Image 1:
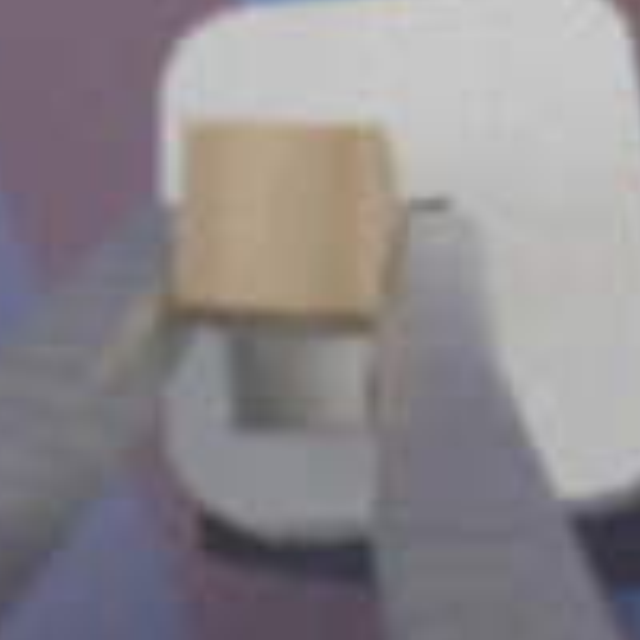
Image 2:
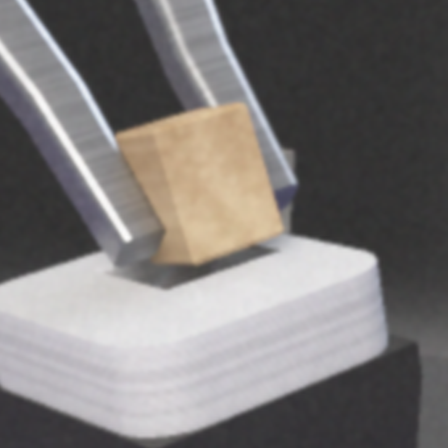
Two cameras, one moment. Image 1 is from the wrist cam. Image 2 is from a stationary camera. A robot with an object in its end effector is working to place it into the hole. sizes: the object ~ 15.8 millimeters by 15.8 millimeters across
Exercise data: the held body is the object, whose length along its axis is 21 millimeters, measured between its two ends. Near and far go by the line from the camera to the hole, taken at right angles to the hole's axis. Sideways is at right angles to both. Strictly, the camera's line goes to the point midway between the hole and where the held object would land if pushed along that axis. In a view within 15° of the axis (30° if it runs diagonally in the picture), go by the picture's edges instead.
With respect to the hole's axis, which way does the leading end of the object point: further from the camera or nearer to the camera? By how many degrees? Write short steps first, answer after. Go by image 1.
Leading end at (311, 253)
20 mm back along its center line: (278, 219)
If it were straight, that would be at (267, 175)
The difference has a component of 42.0 px nearer to the camera
At about 11.78 px/mm, that's 42.0 / 11.78 = 3.6 mm
Its back end leans asin(3.6 / 20) = 10° that way, so its leading end points further from the camera
=> 10° further
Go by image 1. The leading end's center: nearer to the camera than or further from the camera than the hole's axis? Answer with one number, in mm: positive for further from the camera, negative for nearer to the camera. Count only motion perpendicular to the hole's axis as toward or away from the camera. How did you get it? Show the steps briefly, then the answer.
Image 1: leading end at (311, 253), hole at (344, 317)
Image 2: leading end at (218, 250), hole at (187, 260)
Let g be the gap along the axis, d the offset away from image 1's camera, and s the offset to the right in image 1
s ≈ 0.3 mm
In image 1 it looks 6.5 mm out along the axis: 0.31 g + 0.95 d = 6.5
In image 2 it looks 0.7 mm out along the axis: 0.96 g - 0.15 d - 0.22 s = 0.7
Solving: g = 1.8 mm, d = 6.3 mm
=> 6.3
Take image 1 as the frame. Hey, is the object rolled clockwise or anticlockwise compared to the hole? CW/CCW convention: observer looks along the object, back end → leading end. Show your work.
Across its leading end, its midline runs from (308, 331) to (314, 177)
Matched to the hole, that would run from (318, 331) to (305, 177)
So it's rolled about 7° clockwise
=> Clockwise
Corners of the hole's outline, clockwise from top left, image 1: (230, 223), (445, 203), (466, 413), (239, 431)
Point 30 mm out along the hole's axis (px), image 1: (280, 206)
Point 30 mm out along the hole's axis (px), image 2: (153, 73)
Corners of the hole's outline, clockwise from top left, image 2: (98, 269), (204, 234), (276, 251), (167, 288)
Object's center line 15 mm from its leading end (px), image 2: (189, 157)
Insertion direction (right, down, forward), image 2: [0.11, 0.95, 0.29]
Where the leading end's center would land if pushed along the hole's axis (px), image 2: (220, 261)
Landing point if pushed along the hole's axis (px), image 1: (314, 259)
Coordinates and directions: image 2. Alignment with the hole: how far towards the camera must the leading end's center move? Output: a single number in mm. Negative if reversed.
-3.7
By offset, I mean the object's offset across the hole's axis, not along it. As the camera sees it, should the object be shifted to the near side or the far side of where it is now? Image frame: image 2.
the far side
